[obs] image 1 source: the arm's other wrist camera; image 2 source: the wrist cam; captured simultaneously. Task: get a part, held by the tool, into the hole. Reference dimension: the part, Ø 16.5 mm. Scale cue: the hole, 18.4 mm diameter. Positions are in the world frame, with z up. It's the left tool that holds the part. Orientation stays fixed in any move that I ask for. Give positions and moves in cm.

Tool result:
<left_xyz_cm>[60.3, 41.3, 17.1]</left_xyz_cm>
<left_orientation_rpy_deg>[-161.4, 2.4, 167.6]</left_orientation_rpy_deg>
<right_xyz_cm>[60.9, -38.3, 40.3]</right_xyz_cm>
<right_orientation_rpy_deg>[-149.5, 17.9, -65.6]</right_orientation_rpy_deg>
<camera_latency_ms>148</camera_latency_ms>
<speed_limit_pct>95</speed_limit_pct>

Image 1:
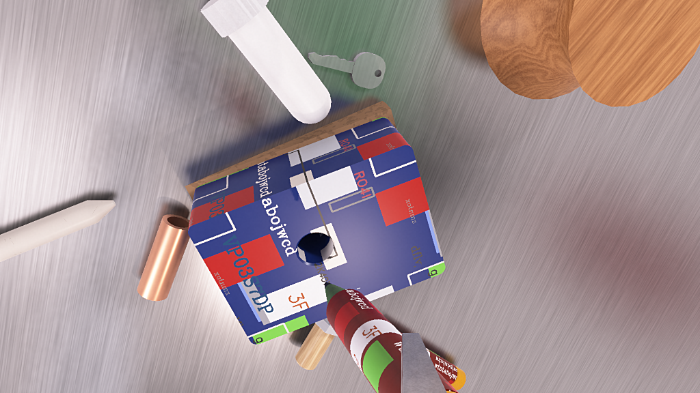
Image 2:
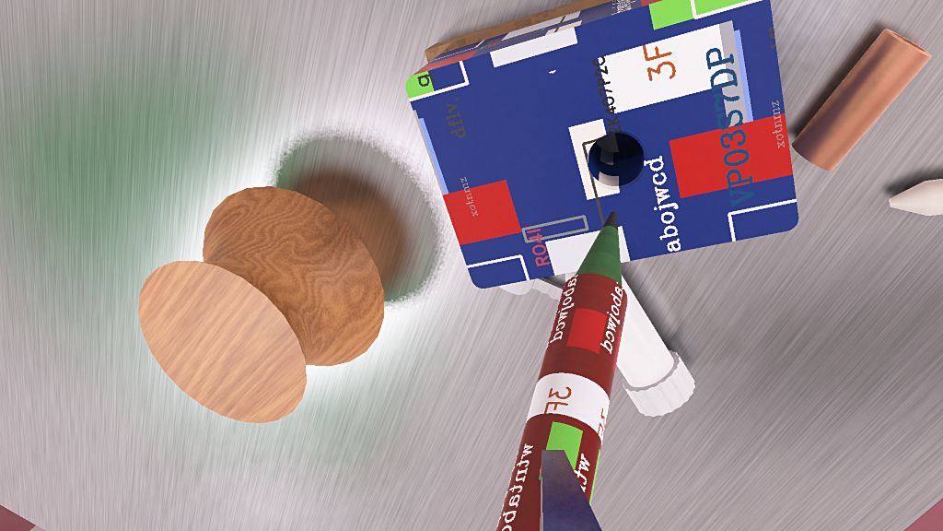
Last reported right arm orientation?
[-149.5, 17.9, -65.6]
